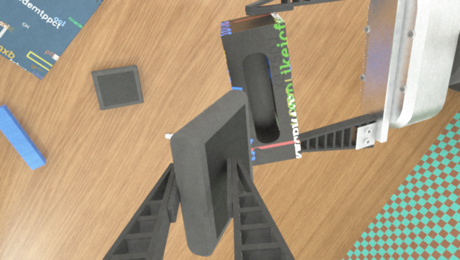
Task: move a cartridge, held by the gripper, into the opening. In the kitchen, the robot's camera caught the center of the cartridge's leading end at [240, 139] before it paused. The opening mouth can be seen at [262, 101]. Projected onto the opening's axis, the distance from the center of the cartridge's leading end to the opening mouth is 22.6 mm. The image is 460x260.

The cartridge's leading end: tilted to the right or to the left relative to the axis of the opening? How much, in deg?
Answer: Right, 20.2 deg
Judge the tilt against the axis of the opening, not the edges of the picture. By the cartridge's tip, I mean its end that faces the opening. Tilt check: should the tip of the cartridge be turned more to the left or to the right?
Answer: left
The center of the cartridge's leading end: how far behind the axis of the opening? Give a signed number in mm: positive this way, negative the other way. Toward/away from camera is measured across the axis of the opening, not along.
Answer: 7
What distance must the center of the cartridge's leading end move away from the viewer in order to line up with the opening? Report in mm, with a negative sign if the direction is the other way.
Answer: -7
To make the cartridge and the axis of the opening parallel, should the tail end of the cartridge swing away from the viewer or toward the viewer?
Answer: Away
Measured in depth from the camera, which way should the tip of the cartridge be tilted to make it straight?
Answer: Toward the camera
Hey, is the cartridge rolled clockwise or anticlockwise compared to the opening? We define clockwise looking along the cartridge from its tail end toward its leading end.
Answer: Clockwise
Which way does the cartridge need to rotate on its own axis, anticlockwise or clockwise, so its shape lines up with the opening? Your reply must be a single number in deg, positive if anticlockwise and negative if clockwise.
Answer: 5.7
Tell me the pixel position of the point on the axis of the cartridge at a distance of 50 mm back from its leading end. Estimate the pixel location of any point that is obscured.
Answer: [191, 201]
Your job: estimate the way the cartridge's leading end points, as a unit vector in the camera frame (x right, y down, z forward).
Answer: [0.36, -0.38, 0.85]
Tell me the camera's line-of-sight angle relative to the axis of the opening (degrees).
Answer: 23.6 deg
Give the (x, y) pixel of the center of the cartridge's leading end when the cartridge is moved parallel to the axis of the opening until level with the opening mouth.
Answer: [238, 117]
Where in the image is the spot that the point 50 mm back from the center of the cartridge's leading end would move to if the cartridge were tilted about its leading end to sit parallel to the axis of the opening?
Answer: [248, 216]
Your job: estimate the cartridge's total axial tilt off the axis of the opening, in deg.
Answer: 21.8 deg
